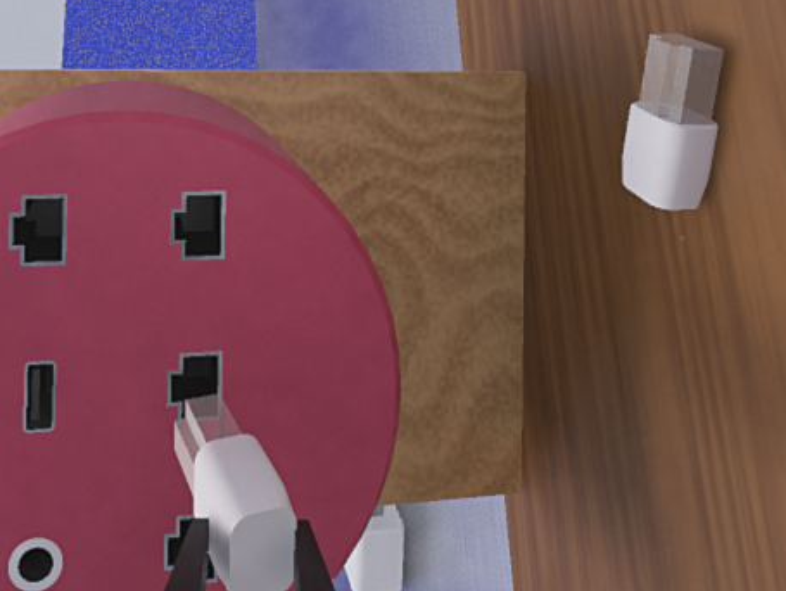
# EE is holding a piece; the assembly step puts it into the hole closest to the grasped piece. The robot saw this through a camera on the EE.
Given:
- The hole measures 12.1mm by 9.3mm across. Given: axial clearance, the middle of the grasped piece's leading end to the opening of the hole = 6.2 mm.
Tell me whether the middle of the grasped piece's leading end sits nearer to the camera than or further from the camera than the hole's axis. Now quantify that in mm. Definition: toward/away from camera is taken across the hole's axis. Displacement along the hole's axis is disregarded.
Further, 4.2 mm
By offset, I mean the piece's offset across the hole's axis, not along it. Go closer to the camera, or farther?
Closer.
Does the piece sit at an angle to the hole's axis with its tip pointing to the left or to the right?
Left
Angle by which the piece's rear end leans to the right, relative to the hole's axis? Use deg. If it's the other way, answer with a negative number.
10.9
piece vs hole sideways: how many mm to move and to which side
0.7 mm, right
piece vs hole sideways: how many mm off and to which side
0.7 mm, left
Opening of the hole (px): (200,386)
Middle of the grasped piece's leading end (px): (202,427)
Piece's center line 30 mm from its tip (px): (257,541)
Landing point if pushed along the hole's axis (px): (199,408)
